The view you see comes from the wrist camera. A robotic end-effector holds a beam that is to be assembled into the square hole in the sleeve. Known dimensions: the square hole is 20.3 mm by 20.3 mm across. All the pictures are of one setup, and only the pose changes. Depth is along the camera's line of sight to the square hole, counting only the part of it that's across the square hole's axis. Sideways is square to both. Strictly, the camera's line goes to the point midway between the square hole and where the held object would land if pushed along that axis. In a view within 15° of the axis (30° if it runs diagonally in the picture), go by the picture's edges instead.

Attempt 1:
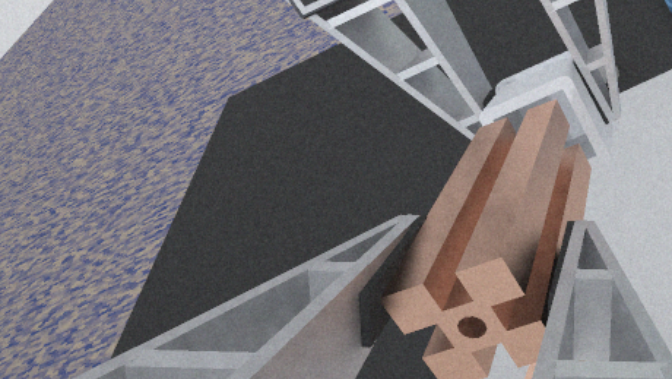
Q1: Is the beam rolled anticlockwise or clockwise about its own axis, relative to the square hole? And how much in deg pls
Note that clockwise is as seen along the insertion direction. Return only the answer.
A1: clockwise, 3 deg
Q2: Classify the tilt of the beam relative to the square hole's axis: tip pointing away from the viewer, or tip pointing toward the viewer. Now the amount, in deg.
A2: toward, 7 deg
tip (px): (536, 148)
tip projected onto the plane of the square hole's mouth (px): (545, 128)

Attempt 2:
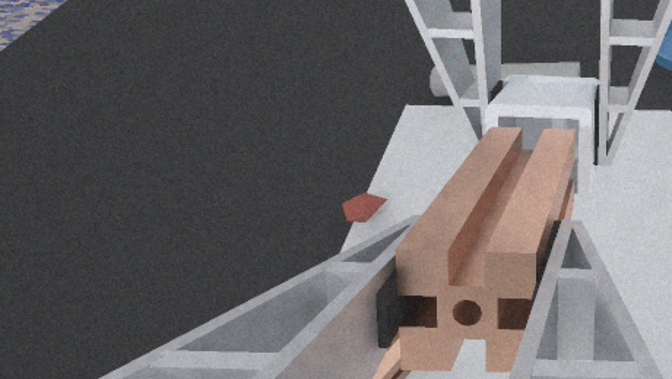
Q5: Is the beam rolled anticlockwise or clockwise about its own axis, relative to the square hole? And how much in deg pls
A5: 0 deg
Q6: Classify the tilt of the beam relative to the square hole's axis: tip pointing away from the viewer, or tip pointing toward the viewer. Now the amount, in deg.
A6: 0 deg
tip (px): (532, 167)
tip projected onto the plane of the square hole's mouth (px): (538, 155)

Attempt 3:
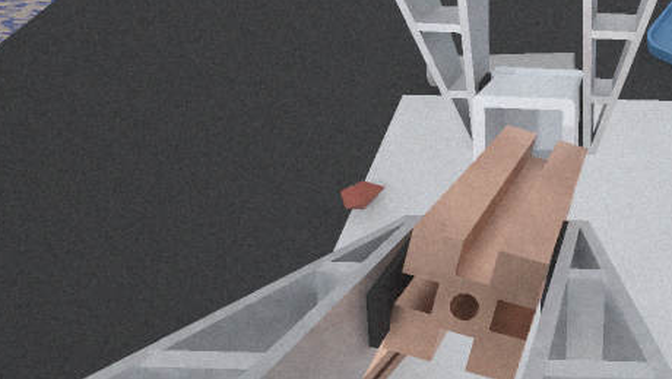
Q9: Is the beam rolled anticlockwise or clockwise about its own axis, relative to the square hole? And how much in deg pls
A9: clockwise, 14 deg
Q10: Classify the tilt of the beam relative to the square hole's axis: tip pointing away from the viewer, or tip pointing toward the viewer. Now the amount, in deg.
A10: away, 4 deg
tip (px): (536, 175)
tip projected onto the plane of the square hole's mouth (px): (545, 153)

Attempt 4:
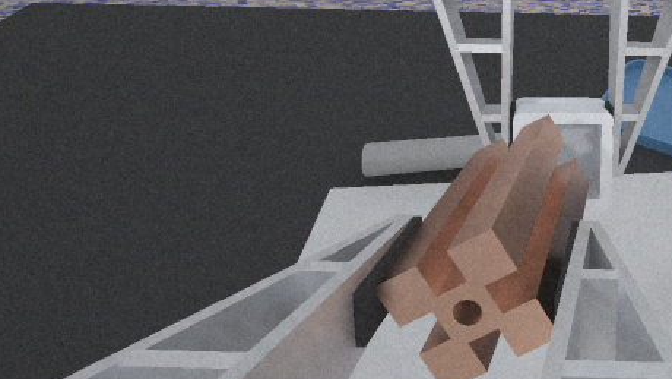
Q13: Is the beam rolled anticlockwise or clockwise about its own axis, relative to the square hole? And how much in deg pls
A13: anticlockwise, 30 deg
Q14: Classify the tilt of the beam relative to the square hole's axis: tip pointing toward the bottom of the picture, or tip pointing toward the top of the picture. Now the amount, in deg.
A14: up, 11 deg
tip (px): (533, 167)
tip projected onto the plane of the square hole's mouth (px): (533, 156)

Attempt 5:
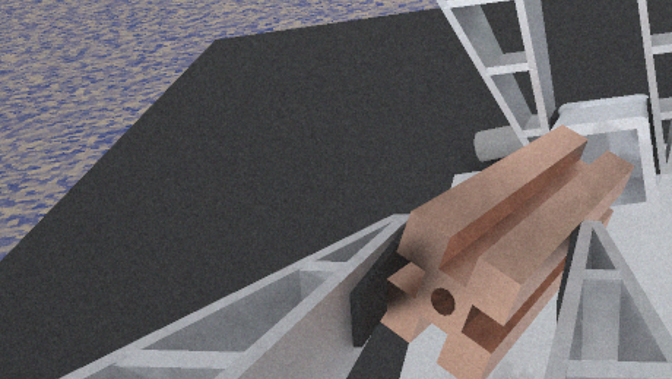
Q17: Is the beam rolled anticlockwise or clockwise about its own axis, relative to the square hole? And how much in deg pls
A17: clockwise, 32 deg
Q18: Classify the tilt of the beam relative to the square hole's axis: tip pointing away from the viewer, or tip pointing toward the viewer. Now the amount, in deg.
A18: toward, 6 deg
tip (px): (582, 180)
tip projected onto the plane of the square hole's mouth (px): (588, 160)

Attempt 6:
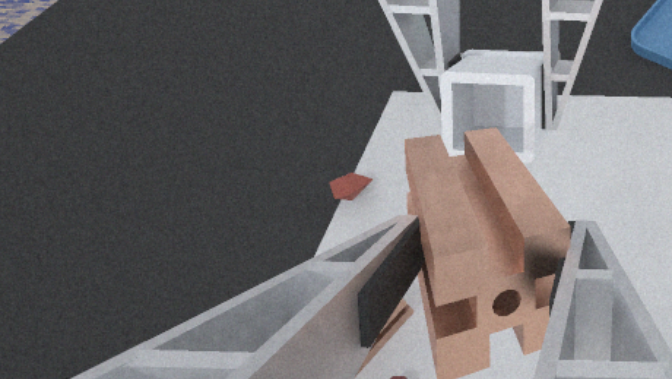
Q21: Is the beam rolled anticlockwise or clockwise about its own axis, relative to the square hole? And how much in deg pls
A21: 0 deg
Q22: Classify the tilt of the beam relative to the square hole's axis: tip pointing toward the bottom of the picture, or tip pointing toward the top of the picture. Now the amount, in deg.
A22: 0 deg
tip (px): (453, 174)
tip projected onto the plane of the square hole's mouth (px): (488, 128)

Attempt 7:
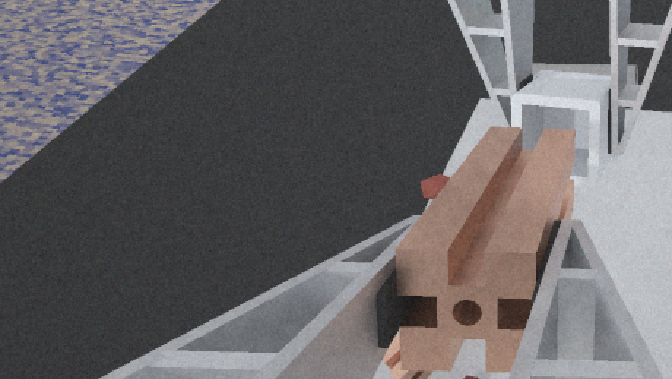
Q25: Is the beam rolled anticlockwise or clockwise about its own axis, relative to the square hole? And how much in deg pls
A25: 0 deg
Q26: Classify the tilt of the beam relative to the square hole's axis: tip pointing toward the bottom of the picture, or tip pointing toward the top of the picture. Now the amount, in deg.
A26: up, 1 deg
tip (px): (532, 167)
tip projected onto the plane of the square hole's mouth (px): (564, 131)

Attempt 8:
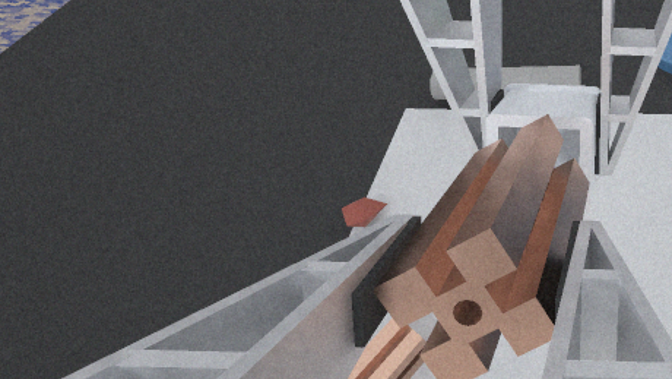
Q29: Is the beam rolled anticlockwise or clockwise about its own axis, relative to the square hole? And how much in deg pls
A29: anticlockwise, 31 deg
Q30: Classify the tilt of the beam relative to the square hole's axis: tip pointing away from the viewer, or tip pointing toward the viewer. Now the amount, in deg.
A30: 0 deg
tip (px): (533, 167)
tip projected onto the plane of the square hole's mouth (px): (537, 158)
